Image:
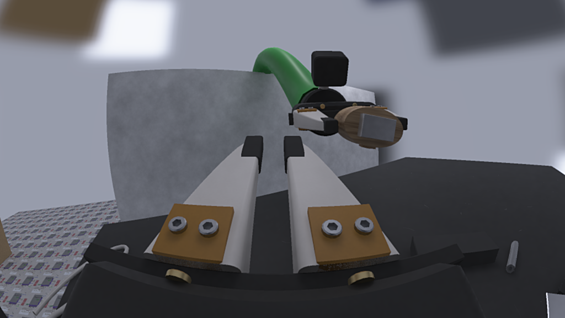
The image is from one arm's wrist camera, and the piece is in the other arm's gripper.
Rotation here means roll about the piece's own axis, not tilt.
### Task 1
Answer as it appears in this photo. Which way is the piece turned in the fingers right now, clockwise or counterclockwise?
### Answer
clockwise

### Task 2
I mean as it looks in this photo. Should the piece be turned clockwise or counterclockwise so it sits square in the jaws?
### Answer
counterclockwise

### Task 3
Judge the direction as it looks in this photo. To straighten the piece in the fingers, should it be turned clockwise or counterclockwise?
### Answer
counterclockwise

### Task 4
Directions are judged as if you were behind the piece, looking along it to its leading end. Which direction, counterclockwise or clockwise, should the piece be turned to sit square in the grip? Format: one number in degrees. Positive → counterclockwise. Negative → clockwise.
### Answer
-11
